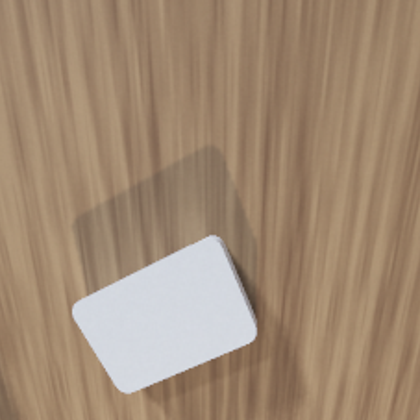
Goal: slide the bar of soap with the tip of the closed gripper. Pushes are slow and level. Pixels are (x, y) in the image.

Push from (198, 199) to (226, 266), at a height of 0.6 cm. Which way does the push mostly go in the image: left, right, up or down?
down

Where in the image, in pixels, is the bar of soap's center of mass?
(168, 317)

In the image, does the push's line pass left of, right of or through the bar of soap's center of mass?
Right of it

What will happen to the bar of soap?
It slides, and turns clockwise by about 20° (seen from above).
